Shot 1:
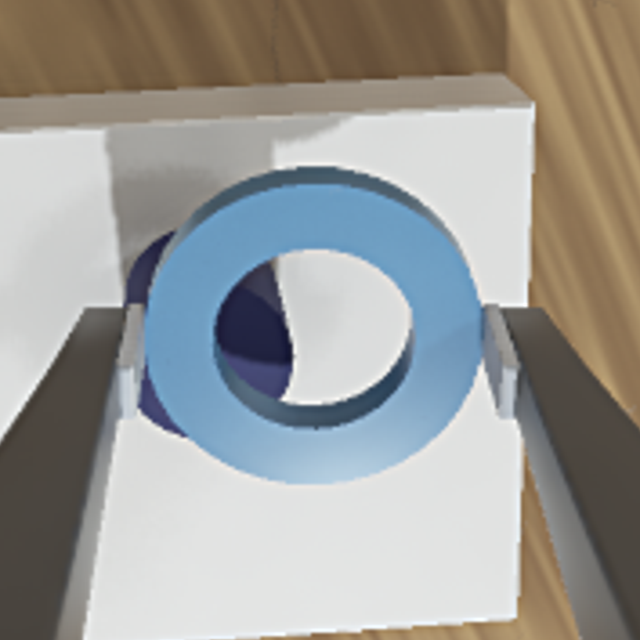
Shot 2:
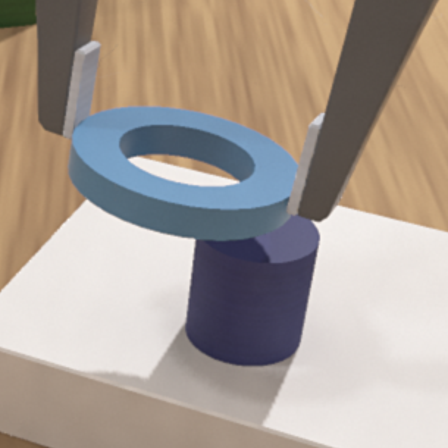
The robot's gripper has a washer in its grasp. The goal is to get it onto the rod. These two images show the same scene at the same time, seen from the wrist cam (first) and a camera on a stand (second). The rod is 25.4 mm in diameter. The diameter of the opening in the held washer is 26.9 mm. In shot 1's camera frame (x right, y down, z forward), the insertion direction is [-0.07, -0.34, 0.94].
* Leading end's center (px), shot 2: (180, 184)
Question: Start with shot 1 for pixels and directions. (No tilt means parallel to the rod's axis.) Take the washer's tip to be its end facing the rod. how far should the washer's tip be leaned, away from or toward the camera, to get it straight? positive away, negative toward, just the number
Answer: +4°
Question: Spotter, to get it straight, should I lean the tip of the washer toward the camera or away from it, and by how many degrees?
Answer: Away from the camera, 4°
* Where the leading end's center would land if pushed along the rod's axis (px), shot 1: (303, 289)
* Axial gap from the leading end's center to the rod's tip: 11.7 mm
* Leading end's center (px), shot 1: (312, 319)
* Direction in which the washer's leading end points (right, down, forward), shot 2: [-0.15, 0.80, 0.58]
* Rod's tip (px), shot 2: (258, 230)
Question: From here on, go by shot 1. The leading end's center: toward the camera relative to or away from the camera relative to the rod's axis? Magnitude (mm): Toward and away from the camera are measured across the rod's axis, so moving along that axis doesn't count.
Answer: Toward, 8.5 mm
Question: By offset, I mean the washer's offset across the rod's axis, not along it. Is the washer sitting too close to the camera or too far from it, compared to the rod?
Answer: Too close
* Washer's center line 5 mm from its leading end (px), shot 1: (313, 336)
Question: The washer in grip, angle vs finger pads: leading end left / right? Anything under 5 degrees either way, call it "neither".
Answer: neither
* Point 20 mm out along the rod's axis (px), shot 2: (271, 141)
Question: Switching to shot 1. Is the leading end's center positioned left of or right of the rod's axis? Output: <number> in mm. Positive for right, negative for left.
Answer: 15.6
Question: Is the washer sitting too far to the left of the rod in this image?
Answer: No
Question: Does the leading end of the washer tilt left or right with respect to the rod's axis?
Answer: Right
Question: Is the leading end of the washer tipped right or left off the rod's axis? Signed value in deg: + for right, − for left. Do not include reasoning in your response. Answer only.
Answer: 5
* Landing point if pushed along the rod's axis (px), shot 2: (175, 236)
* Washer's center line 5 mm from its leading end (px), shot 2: (185, 161)
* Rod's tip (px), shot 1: (207, 362)
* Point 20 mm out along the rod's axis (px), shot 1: (213, 422)
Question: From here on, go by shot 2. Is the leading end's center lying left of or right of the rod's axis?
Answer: Left
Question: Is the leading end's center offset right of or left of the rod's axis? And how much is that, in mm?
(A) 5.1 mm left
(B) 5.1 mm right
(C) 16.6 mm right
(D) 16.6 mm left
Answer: D
